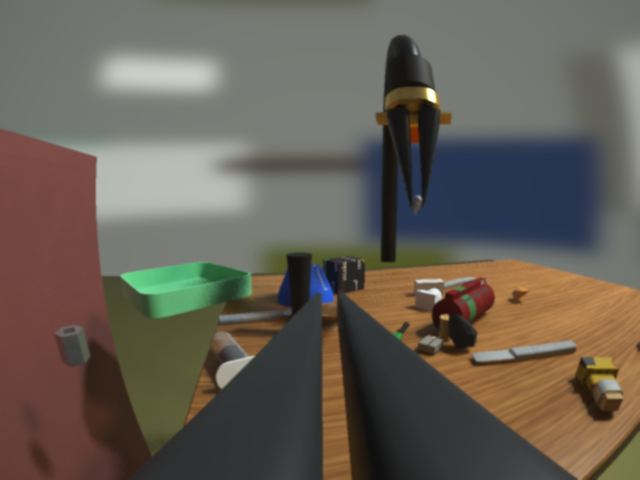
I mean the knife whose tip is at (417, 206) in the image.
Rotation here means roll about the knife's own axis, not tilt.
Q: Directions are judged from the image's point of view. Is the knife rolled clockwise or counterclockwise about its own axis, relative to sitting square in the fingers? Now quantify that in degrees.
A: clockwise, 16°
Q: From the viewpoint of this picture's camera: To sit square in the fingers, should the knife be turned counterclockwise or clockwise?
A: counterclockwise
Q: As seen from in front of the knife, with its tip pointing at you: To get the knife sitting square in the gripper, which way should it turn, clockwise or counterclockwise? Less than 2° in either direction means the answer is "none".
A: counterclockwise
